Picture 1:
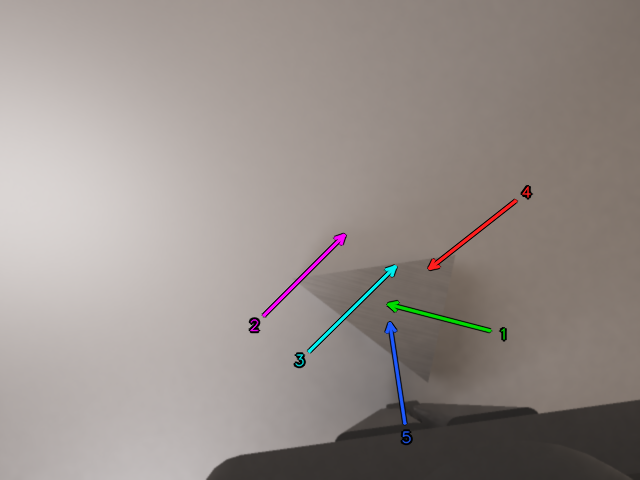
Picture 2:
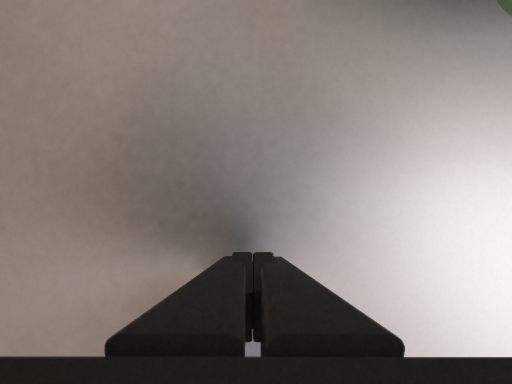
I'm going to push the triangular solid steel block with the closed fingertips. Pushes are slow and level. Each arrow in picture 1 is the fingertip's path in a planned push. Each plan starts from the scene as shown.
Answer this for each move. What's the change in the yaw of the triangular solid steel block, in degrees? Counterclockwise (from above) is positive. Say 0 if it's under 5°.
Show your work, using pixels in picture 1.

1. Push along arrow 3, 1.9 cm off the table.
Center of mass: [386, 303]
Path: [309, 351] to [394, 266]
Looking along the push, its line passes 0.9 cm left of the center of mass.
Pushing on the left turns it clockwise.
Answer: -58

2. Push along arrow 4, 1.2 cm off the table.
Center of mass: [386, 303]
Path: [515, 201] to [429, 268]
The line of the push goes through the center of mass.
That leaves almost no lever to turn it.
Answer: 0
